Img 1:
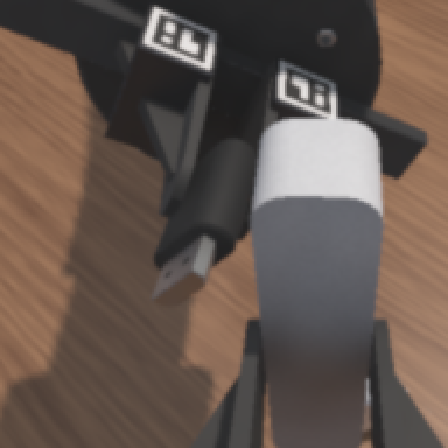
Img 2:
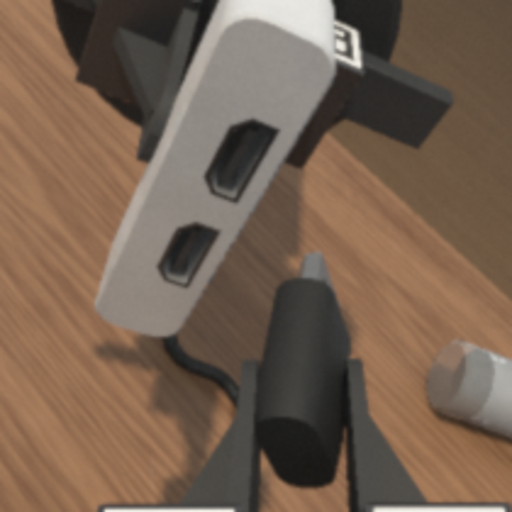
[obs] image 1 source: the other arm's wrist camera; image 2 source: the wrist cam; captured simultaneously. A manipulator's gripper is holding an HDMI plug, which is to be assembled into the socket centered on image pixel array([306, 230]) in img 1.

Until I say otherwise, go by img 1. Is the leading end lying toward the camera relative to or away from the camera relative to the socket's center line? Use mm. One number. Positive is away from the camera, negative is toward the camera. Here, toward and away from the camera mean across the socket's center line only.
+21.4
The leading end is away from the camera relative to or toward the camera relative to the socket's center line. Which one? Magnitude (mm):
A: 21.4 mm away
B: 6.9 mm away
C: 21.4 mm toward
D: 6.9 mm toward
A
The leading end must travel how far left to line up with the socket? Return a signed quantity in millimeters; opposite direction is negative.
-20.4
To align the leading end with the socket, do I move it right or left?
right
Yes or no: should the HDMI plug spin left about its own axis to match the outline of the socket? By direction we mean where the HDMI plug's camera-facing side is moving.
yes
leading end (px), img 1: [180, 291]
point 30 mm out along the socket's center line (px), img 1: [311, 118]
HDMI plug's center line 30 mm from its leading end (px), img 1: [217, 182]
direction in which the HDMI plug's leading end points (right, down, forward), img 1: [-0.13, 0.71, -0.69]
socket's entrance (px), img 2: [237, 160]
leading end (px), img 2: [319, 280]
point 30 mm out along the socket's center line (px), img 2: [216, 309]
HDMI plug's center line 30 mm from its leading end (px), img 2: [299, 423]
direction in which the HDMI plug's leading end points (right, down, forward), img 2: [0.13, -0.67, 0.74]
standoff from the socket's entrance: 0.6 mm
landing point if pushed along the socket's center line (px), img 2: [319, 278]
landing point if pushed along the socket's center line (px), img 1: [180, 294]
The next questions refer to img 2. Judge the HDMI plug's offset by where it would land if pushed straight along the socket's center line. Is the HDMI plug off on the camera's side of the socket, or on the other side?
the other side
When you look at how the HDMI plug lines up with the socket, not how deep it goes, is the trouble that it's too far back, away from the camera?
Yes
